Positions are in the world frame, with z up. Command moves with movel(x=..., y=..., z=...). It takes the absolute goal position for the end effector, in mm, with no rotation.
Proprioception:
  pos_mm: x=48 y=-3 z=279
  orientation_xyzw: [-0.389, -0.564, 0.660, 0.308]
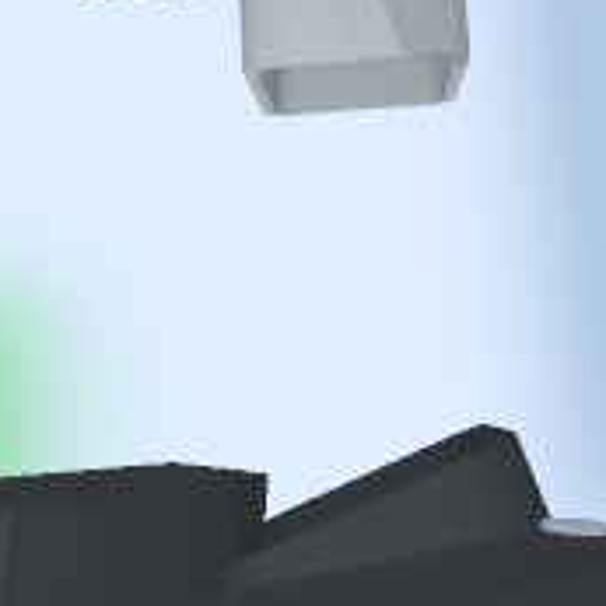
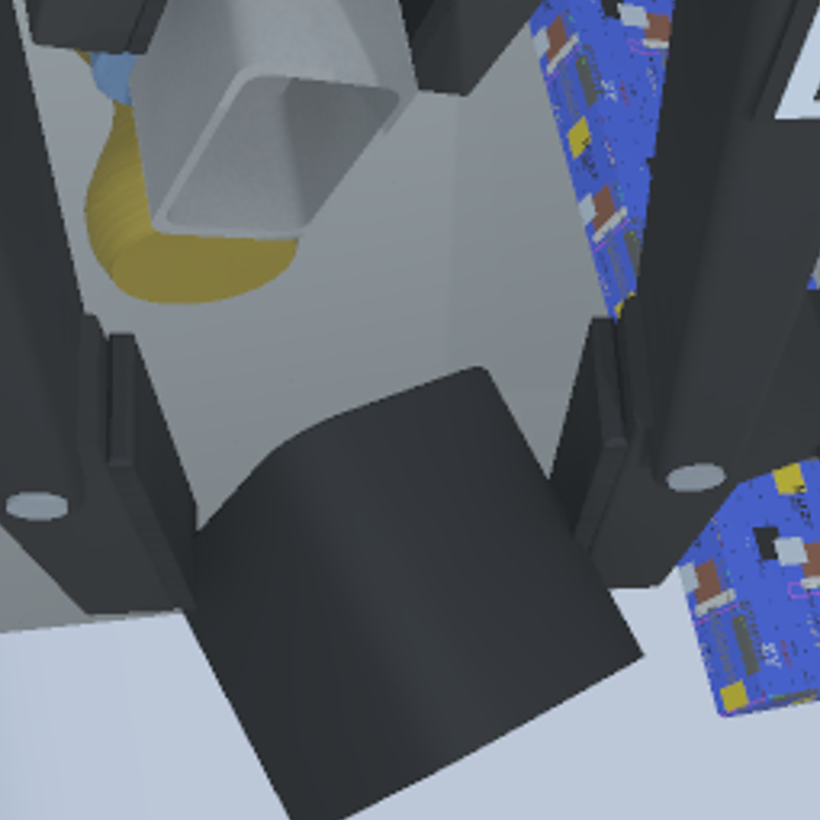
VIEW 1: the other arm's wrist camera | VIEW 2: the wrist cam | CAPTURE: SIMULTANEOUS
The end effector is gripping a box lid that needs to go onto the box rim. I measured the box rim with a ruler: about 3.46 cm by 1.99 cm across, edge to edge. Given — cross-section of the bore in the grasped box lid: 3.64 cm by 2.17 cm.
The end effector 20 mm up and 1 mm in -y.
movel(x=48, y=-4, z=299)
